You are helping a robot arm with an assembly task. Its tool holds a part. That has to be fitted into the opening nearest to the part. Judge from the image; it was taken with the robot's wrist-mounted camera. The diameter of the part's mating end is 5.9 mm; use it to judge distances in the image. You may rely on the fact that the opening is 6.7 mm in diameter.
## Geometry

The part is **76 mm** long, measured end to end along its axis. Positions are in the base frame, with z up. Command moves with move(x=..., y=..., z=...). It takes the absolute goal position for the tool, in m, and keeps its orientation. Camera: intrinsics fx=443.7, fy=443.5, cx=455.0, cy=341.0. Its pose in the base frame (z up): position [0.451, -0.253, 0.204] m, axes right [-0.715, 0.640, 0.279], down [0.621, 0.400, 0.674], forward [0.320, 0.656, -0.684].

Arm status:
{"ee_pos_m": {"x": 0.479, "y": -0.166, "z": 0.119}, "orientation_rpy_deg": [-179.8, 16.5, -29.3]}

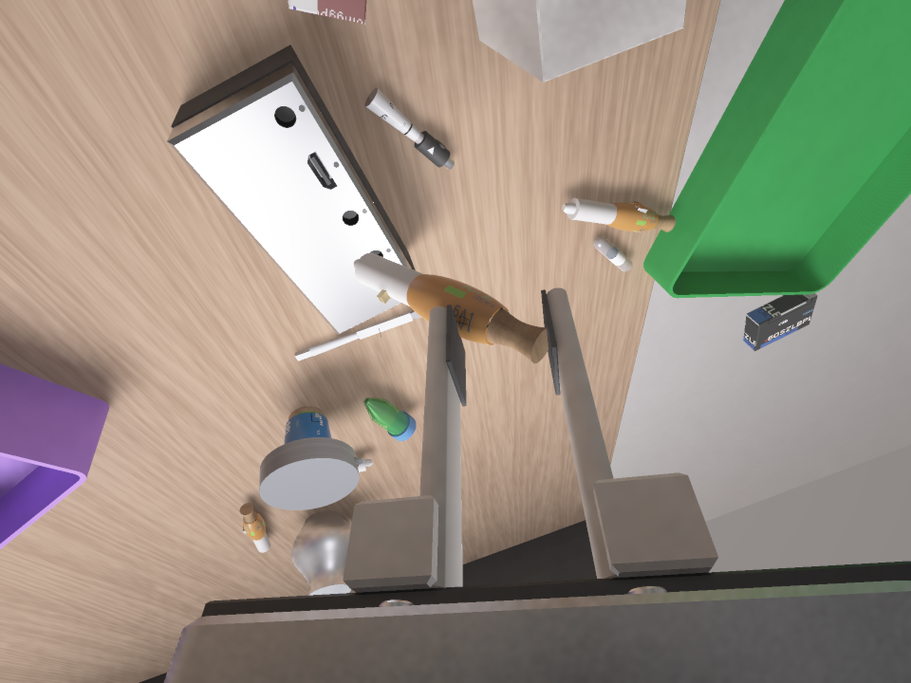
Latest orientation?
[-179.8, 16.5, -29.3]
